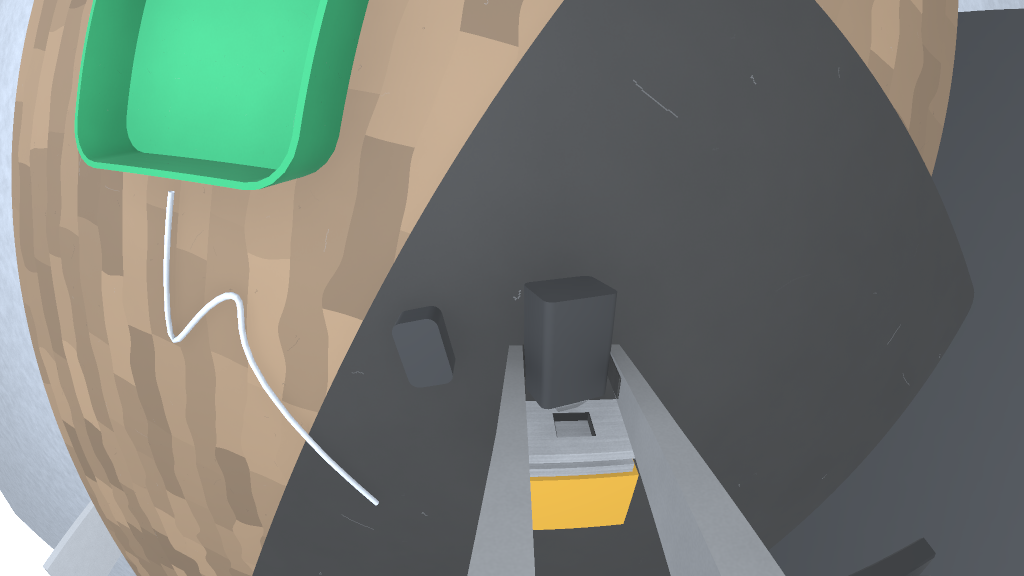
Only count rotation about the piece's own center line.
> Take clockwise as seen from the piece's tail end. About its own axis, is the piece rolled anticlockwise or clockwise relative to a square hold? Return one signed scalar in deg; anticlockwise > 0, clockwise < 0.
20

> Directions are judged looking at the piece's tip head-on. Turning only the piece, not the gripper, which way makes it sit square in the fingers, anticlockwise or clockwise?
Anticlockwise

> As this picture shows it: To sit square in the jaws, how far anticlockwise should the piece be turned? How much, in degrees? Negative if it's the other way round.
-20

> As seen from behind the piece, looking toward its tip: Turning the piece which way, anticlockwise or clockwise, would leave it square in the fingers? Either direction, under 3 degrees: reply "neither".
Clockwise
